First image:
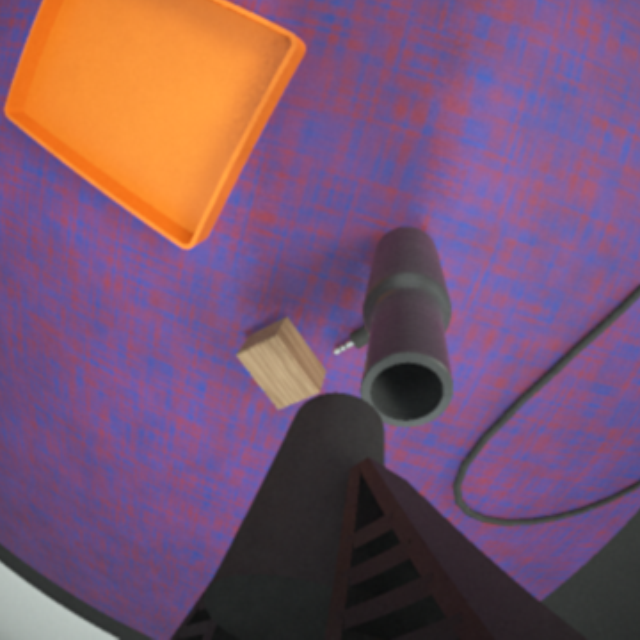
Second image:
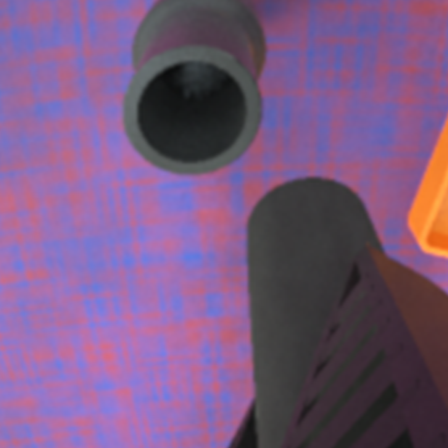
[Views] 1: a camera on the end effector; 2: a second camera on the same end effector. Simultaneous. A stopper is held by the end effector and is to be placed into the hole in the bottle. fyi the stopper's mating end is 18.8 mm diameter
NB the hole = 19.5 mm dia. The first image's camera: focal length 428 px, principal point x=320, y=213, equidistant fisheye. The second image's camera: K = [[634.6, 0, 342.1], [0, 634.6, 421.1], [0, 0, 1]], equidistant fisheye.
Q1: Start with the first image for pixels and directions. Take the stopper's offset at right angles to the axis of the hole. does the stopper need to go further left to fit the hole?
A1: no
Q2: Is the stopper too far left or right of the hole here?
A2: left
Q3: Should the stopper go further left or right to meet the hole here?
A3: right
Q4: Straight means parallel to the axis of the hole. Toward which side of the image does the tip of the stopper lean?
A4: Left
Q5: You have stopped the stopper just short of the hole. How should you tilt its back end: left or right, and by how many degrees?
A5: Left, 2°
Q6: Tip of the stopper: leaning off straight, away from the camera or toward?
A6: Away
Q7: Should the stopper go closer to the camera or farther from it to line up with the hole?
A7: Farther
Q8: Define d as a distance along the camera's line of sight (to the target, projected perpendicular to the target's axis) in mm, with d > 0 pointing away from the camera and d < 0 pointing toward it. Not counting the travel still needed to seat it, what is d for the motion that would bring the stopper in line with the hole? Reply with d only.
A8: 11.9
